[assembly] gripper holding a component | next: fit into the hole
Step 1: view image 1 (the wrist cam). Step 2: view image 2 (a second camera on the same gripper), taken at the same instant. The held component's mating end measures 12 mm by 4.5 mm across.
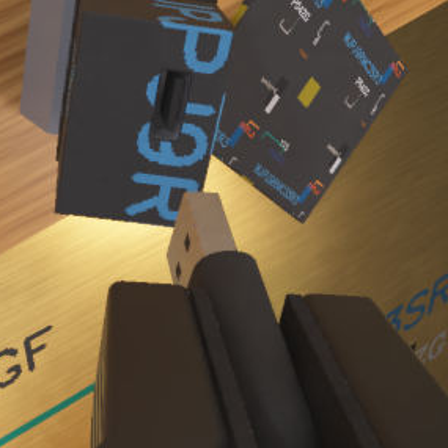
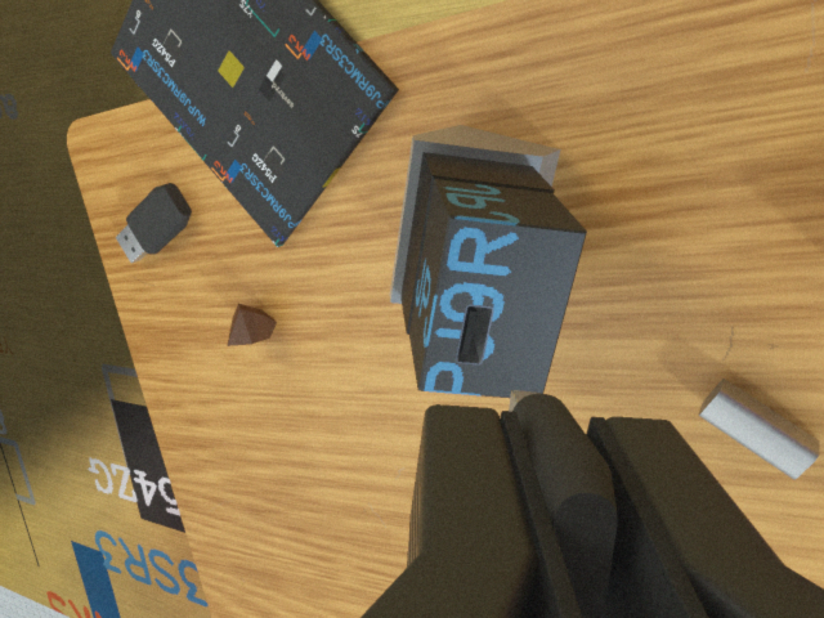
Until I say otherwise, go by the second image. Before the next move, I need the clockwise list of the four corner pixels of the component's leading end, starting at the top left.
[511, 389], [541, 392], [531, 470], [501, 467]

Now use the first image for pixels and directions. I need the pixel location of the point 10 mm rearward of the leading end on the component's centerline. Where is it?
[208, 284]

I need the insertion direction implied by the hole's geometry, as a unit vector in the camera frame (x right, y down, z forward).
[-0.02, -0.42, 0.91]

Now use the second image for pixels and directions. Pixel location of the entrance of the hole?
[474, 335]

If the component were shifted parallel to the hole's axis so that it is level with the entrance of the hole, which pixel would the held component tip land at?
[480, 319]

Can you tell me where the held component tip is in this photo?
[521, 430]

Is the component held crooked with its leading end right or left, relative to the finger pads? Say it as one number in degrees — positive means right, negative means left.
6

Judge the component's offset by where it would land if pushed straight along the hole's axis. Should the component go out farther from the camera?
Yes

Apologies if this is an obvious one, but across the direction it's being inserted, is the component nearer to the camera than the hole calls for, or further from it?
nearer

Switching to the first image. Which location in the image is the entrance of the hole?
[170, 106]

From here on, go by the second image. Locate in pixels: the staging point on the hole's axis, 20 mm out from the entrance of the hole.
[493, 391]

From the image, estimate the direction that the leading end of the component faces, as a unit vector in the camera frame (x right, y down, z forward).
[0.02, -0.14, 0.99]

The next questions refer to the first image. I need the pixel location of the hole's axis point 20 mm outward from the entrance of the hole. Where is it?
[184, 150]

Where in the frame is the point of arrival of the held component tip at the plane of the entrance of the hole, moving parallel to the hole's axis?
[163, 125]

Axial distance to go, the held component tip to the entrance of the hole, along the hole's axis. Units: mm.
36.1 mm

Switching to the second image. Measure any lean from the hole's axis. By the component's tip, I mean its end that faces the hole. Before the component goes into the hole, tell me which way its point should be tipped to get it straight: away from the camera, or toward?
Toward

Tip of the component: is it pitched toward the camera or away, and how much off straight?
Away, 19°

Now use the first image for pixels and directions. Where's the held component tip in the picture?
[190, 224]

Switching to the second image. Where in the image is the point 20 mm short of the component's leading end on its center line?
[544, 482]
